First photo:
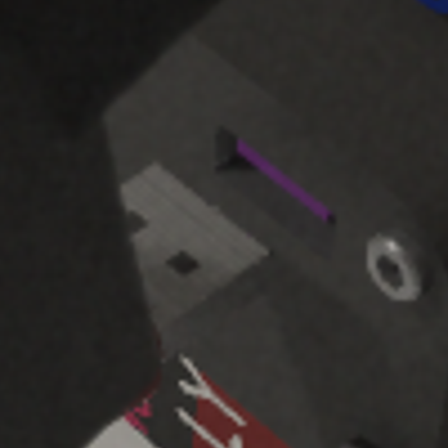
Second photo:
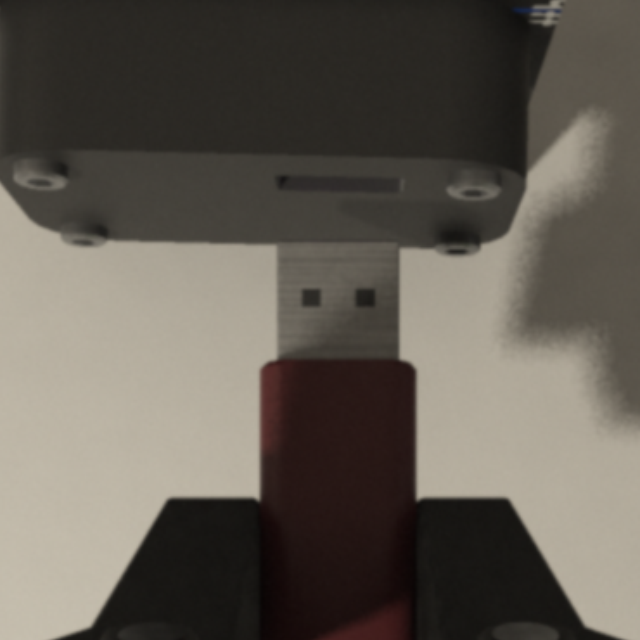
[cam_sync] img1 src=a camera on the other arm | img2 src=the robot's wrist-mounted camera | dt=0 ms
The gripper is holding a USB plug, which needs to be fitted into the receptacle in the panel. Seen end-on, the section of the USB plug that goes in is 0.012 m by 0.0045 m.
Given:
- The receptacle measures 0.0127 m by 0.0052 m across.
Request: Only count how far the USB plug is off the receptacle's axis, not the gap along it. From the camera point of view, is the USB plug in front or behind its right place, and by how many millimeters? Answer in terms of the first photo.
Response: In front, 0.7 mm
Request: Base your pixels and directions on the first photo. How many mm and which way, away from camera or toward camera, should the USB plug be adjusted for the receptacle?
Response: 0.7 mm away from the camera.
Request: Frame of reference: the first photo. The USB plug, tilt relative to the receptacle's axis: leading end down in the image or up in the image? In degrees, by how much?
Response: Up, 1°
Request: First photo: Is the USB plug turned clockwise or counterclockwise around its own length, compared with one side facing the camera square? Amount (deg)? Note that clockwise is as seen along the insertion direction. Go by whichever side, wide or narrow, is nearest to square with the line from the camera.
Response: Counterclockwise, 32°
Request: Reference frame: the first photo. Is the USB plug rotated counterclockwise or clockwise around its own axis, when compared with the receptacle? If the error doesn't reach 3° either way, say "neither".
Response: neither
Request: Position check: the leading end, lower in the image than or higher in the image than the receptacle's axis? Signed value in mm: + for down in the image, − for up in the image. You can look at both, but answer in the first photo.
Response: -0.4
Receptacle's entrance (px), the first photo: (273, 193)
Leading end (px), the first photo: (211, 226)
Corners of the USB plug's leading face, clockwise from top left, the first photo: (156, 160), (272, 251), (267, 293), (153, 202)
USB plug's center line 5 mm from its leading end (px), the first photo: (162, 259)
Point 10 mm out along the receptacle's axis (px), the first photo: (174, 256)
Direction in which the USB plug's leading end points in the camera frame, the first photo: [0.76, -0.48, 0.44]
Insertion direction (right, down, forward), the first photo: [0.78, -0.47, 0.43]
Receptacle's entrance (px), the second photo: (339, 184)
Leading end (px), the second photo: (338, 245)
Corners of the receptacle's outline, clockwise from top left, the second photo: (274, 175), (404, 178), (402, 193), (277, 190)
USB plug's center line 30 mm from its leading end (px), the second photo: (338, 547)
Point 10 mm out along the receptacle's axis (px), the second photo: (336, 283)
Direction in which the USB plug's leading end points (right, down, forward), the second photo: [0.00, -1.00, 0.03]
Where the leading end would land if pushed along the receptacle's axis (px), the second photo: (340, 182)
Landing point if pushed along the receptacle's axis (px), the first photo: (274, 186)
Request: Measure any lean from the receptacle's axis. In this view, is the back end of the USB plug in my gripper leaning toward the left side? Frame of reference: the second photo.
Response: No
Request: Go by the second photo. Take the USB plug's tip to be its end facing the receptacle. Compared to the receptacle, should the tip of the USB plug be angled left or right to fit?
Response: Right.
